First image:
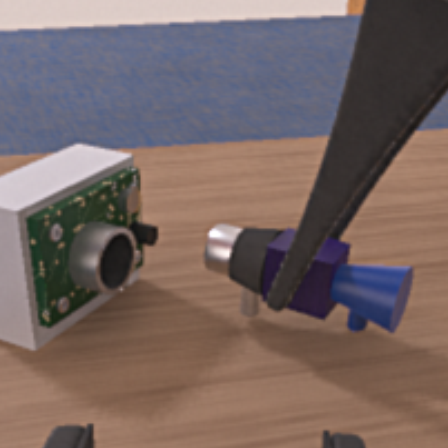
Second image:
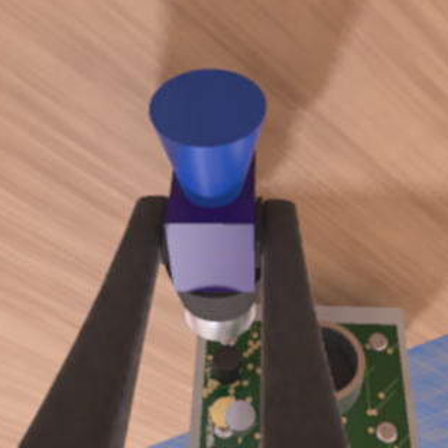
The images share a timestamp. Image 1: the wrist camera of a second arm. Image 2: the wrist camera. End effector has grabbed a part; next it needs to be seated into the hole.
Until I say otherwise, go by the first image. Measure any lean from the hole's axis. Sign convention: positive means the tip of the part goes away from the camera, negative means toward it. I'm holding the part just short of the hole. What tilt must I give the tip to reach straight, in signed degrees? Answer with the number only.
3.1
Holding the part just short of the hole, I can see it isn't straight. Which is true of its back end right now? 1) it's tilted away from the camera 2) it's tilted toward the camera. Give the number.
1
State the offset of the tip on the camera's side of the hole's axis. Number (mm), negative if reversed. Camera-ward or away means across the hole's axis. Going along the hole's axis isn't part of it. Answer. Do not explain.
-20.6
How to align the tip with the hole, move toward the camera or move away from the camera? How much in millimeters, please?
20.6 mm toward
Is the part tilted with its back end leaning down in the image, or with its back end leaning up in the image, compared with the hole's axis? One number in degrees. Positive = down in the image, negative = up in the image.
1.9
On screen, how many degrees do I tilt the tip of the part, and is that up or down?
1.9°, down
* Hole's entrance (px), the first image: (116, 261)
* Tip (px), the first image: (215, 247)
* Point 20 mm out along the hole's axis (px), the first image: (175, 277)
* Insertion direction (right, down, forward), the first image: [-0.89, -0.25, 0.38]
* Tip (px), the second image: (220, 311)
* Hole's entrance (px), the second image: (321, 359)
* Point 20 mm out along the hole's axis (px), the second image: (329, 314)
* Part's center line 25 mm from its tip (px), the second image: (215, 237)
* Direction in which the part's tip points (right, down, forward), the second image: [0.00, 0.75, 0.66]
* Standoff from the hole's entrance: 19.7 mm
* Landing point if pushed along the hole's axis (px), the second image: (221, 355)
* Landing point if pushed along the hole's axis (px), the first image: (160, 233)
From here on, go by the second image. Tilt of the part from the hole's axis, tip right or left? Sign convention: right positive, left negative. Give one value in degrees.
1.9
